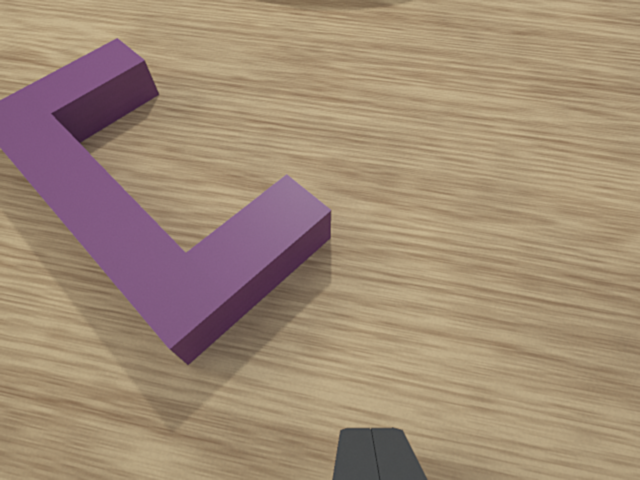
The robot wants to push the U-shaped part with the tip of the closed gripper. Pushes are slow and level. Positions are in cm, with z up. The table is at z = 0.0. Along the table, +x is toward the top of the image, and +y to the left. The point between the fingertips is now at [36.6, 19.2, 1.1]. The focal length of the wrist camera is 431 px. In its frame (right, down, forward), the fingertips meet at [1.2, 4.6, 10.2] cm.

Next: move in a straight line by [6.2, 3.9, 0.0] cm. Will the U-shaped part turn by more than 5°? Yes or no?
Yes
